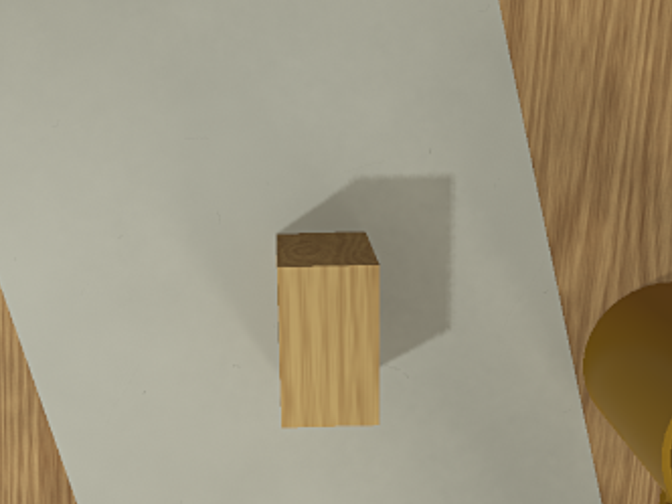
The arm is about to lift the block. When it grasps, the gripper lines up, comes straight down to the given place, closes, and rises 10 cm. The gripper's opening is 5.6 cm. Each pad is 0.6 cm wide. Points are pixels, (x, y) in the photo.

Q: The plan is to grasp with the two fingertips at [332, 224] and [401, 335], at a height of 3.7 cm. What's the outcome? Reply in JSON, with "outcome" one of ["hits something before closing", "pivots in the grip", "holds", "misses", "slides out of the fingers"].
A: {"outcome": "slides out of the fingers"}
